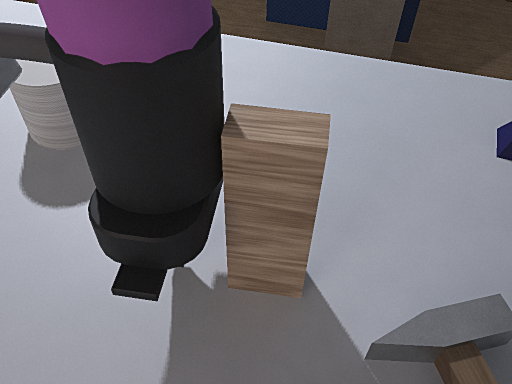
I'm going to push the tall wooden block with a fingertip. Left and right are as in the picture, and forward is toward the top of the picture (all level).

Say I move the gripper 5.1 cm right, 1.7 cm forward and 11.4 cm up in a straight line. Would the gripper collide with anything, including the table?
Yes.
